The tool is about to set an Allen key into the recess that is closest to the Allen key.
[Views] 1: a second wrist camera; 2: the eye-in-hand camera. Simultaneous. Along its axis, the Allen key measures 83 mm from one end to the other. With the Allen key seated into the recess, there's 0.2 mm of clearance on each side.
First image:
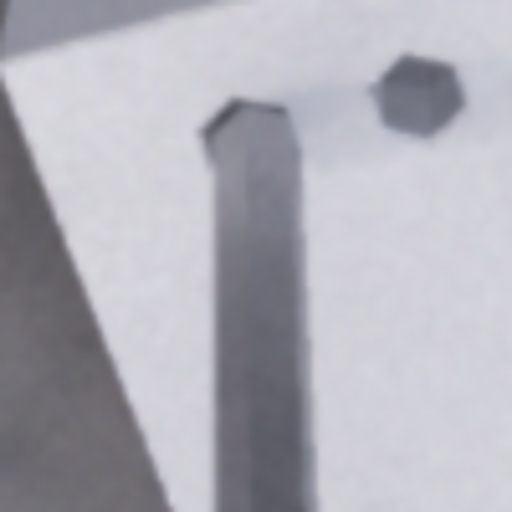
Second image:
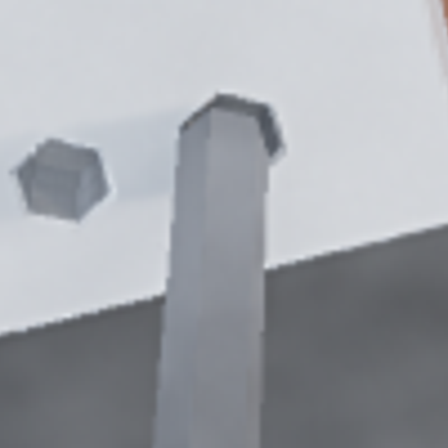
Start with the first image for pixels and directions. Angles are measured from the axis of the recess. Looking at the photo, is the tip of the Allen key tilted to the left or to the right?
To the left.
